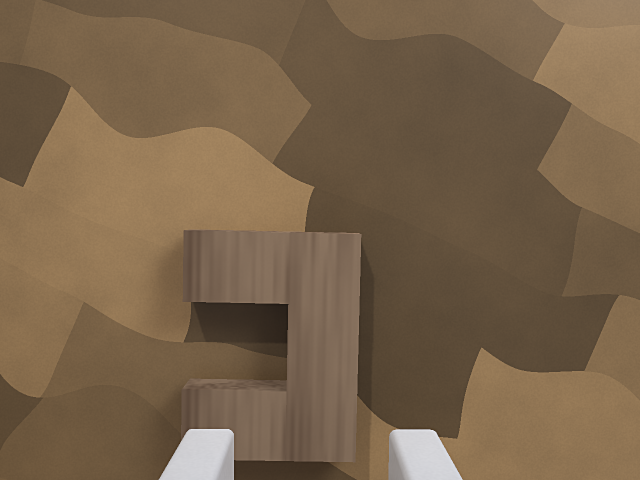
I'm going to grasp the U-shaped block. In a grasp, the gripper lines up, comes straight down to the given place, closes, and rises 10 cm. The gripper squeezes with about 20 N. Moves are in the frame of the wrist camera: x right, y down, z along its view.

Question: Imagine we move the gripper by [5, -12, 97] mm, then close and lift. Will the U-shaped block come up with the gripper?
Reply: Yes
